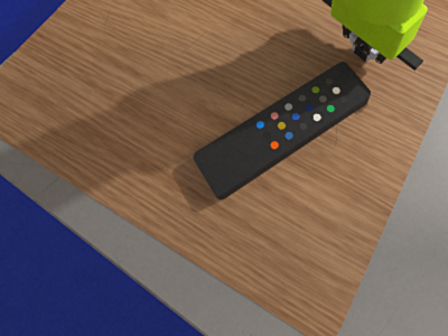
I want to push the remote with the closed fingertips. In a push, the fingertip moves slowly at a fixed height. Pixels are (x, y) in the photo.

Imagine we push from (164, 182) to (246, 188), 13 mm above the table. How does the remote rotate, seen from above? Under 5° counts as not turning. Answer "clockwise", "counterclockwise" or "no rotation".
counterclockwise

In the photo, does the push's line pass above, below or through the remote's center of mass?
Below it

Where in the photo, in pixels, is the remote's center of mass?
(285, 127)

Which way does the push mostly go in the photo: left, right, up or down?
right
